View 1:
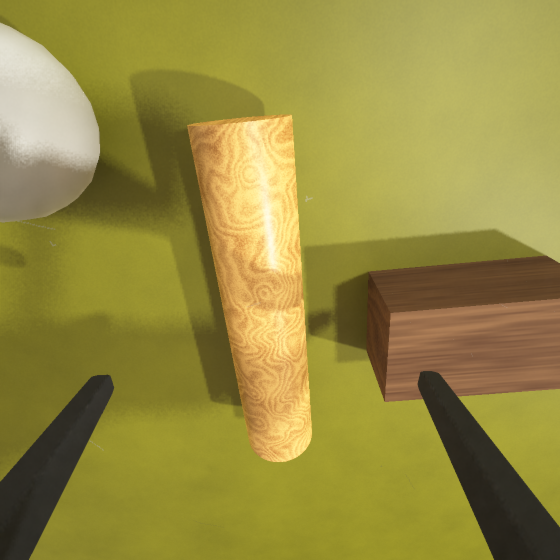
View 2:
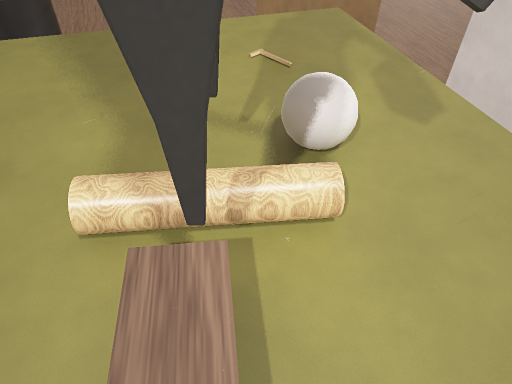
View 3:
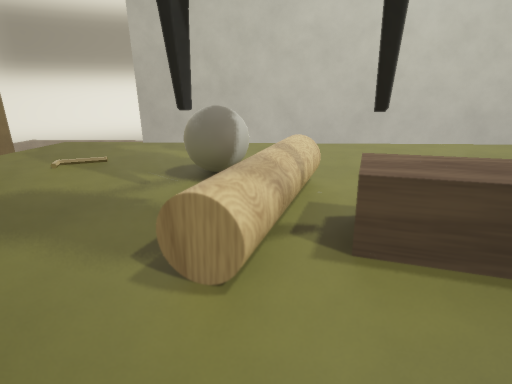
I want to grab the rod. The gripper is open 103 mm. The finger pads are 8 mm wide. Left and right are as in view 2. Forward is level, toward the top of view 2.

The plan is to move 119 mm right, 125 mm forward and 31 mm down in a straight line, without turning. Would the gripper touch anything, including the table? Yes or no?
No
